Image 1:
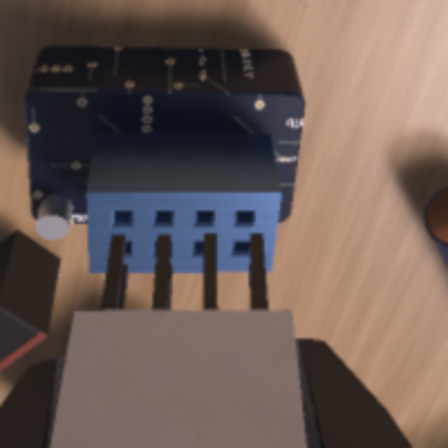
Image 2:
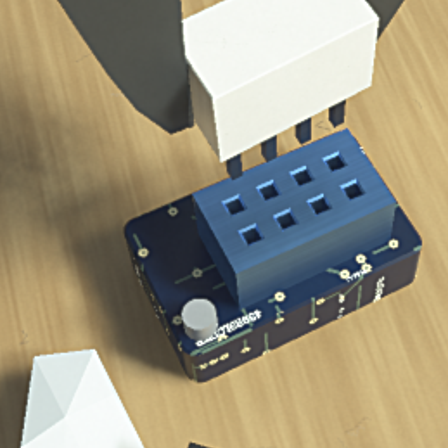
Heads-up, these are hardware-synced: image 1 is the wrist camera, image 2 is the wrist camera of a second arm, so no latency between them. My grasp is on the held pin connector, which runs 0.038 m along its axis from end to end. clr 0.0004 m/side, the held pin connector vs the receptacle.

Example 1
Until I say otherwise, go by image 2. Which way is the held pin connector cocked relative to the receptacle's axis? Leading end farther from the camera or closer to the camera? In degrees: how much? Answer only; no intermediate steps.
farther, 5°
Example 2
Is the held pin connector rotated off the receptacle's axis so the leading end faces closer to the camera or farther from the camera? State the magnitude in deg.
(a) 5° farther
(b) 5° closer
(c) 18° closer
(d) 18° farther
a
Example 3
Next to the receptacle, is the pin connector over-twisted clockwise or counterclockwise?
counterclockwise
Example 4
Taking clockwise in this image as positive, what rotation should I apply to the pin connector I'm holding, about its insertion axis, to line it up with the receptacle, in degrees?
+4°
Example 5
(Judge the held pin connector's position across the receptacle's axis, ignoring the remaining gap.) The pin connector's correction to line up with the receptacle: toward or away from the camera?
Toward
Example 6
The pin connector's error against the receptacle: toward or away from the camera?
Away
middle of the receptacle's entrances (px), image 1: [182, 234]
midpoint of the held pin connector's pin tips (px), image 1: [188, 253]
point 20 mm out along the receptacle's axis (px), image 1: [184, 327]
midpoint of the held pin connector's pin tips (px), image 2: [276, 132]
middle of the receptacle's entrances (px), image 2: [294, 197]
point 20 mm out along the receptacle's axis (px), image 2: [294, 144]
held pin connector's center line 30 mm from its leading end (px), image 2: [273, 49]
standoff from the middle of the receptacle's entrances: 1.2 cm
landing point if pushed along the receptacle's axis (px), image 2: [277, 165]
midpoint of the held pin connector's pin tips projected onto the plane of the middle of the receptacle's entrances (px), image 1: [187, 199]
